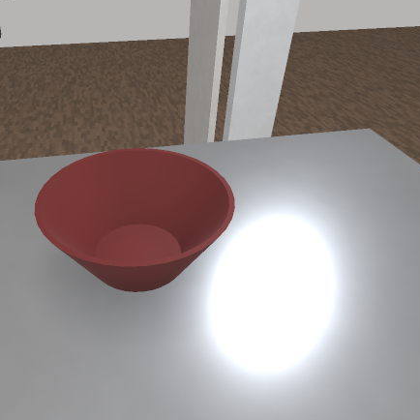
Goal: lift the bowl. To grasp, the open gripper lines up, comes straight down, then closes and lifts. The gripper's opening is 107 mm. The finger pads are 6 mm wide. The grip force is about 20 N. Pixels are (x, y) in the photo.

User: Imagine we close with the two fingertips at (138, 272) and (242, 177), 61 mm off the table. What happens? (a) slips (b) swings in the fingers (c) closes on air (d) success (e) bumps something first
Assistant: c
